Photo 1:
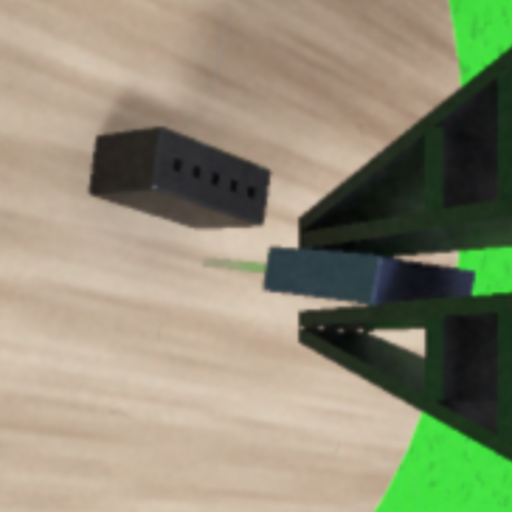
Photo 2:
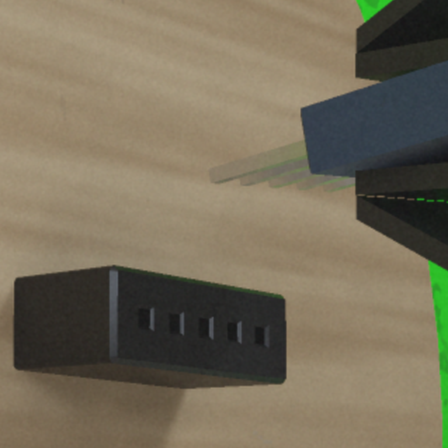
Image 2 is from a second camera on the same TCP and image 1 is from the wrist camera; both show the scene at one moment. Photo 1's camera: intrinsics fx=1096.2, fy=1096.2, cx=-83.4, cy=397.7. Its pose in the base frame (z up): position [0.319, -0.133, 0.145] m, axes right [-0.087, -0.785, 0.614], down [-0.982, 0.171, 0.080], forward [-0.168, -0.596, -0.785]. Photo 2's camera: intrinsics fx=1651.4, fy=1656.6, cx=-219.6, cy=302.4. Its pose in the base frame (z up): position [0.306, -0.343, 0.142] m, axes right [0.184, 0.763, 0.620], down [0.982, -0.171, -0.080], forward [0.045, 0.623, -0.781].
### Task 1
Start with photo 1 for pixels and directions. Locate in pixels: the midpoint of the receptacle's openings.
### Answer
(216, 178)

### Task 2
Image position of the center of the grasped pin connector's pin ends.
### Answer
(246, 266)

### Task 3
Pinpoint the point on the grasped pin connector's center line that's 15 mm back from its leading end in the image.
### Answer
(369, 280)

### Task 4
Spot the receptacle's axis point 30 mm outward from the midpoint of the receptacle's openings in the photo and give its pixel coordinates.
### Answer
(479, 154)

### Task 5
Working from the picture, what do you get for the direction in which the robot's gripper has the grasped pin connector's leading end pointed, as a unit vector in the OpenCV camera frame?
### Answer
[-0.60, -0.19, 0.78]

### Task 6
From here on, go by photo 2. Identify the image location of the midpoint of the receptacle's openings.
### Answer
(206, 327)

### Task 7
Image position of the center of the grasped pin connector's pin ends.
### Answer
(272, 181)

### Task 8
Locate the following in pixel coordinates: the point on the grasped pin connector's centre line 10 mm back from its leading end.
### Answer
(393, 146)

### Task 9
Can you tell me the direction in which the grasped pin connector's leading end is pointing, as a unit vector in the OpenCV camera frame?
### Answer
[-0.62, 0.19, 0.77]

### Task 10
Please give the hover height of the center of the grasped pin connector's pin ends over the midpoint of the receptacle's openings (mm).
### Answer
5.8

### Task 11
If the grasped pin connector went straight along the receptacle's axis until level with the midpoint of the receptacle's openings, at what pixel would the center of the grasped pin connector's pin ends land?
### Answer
(208, 191)

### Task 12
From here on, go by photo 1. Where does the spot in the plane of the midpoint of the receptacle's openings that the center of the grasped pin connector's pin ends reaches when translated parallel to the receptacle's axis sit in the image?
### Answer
(203, 267)

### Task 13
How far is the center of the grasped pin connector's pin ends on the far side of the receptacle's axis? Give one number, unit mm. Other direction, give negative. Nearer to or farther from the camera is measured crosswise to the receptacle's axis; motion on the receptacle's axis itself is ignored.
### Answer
-2.7

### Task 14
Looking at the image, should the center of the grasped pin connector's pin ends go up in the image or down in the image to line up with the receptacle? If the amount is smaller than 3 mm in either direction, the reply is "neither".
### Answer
up

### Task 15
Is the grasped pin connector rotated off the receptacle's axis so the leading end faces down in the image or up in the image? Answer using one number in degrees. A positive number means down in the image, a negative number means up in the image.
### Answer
-6

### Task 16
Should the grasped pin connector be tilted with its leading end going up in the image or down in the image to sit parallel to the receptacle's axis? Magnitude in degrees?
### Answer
6° down

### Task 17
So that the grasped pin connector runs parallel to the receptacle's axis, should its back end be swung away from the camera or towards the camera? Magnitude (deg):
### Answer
1° away

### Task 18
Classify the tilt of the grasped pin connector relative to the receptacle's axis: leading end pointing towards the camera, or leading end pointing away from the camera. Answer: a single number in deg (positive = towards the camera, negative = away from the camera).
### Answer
-1

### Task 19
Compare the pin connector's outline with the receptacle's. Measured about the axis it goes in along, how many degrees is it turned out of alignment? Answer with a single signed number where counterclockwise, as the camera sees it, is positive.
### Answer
+6 degrees

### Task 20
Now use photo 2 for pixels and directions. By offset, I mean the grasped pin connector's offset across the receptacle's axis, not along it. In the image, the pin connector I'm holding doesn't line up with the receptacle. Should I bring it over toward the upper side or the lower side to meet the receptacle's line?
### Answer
lower

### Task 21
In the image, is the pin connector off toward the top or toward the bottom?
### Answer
Top
